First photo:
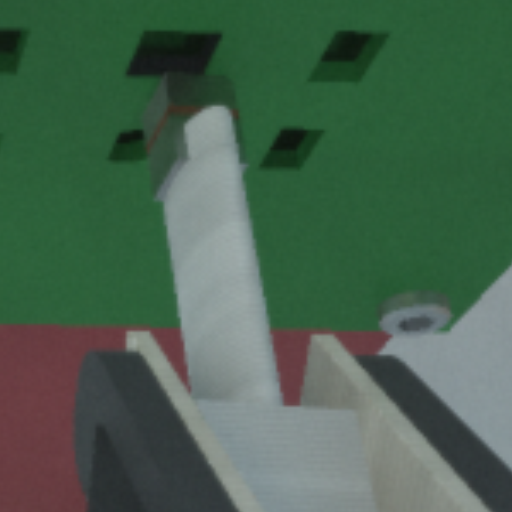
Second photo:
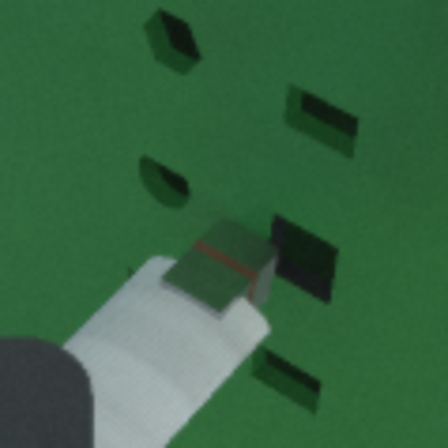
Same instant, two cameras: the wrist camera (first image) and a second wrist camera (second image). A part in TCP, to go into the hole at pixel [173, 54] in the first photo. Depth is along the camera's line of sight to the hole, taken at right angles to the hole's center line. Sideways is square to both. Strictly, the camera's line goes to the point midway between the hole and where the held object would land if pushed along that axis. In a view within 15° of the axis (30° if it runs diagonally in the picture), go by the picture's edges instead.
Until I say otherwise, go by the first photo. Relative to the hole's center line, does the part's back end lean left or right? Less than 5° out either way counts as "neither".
neither
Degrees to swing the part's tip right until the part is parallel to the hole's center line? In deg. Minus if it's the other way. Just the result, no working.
1
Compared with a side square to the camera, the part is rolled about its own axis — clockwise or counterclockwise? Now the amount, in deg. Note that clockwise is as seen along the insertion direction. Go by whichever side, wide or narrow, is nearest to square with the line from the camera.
clockwise, 25°
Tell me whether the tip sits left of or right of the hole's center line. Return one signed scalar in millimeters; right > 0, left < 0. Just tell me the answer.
0.5
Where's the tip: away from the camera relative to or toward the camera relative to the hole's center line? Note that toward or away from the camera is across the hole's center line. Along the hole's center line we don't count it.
away
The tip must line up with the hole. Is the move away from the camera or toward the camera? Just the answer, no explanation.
toward
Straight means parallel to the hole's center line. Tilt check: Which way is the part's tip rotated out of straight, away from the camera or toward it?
The tip is rotated 5° away from the camera.
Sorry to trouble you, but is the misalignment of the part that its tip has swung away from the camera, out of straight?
Yes
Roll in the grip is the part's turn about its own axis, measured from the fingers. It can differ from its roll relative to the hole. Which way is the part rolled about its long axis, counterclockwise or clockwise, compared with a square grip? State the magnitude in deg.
clockwise, 5°
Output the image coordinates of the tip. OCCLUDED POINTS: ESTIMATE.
(185, 92)
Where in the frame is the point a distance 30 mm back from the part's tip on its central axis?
(244, 452)
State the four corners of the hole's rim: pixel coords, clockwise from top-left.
(143, 30), (224, 32), (201, 77), (124, 76)
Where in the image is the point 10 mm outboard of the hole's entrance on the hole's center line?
(189, 173)
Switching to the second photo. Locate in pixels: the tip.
(248, 254)
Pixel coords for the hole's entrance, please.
(301, 259)
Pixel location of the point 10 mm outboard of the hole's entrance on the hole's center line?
(214, 336)
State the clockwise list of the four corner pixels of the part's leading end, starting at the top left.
(227, 218), (279, 247), (269, 290), (218, 261)
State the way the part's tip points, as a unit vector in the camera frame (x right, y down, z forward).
[0.60, -0.62, 0.50]
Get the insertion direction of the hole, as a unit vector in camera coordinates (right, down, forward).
[0.67, -0.59, 0.46]
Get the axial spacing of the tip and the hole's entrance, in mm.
0.4 mm
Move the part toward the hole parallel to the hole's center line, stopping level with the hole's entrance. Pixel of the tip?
(251, 251)
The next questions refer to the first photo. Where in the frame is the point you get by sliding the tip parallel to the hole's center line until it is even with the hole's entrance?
(184, 88)
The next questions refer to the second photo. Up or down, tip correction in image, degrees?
Down 4°
